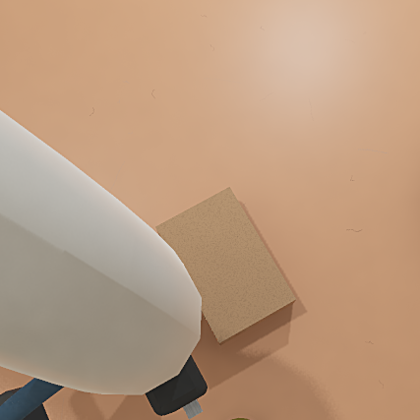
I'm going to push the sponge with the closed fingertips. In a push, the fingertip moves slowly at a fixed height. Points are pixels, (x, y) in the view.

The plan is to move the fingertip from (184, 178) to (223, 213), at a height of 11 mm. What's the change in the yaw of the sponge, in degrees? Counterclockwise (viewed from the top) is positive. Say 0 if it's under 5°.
-9
